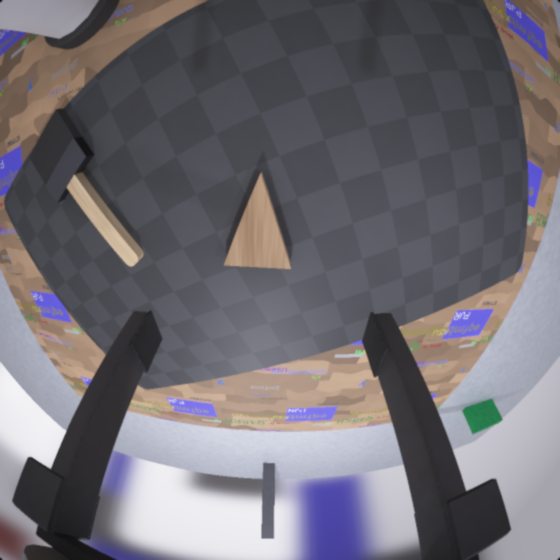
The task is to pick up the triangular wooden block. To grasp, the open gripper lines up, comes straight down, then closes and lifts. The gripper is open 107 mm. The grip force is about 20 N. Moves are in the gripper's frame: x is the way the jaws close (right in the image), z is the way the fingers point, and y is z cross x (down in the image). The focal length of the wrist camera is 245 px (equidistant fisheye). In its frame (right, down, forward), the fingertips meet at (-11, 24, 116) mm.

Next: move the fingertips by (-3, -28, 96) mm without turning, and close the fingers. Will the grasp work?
No.
